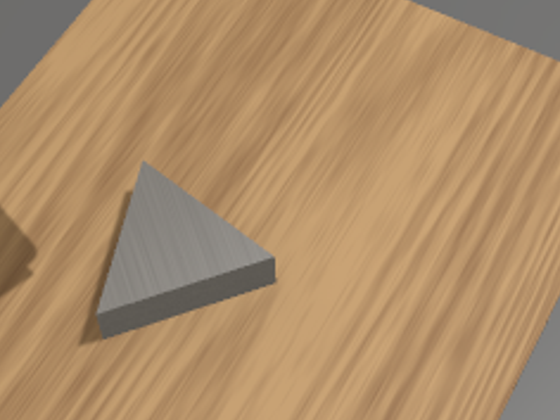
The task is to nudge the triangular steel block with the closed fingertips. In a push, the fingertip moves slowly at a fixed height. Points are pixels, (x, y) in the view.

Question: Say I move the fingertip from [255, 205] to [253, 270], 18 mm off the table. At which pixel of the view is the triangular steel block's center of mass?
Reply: [173, 255]

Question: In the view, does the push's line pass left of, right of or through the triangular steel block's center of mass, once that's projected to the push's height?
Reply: Right of it

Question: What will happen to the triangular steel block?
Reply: It slides, and turns clockwise by about 20° (seen from above).
